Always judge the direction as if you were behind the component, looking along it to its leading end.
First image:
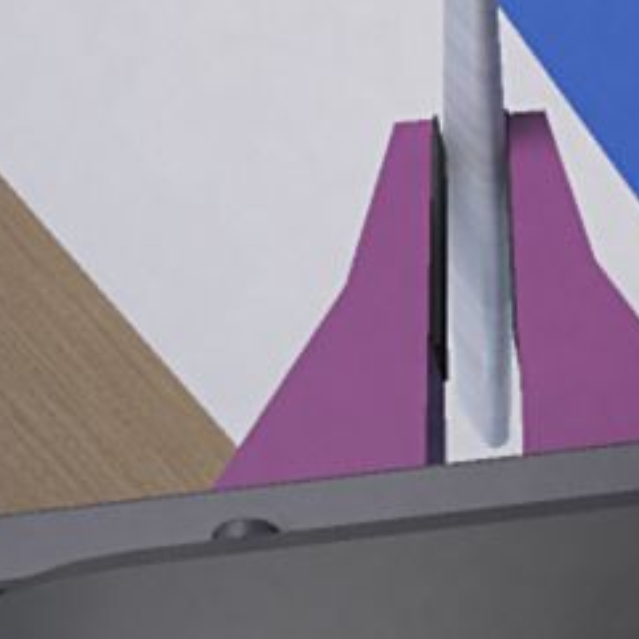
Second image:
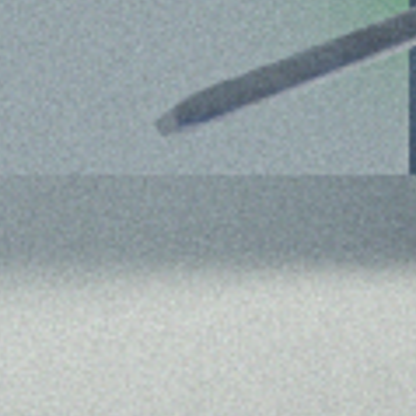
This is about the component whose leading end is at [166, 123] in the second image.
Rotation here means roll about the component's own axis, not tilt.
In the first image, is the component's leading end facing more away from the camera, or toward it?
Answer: away

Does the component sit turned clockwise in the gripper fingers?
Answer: no
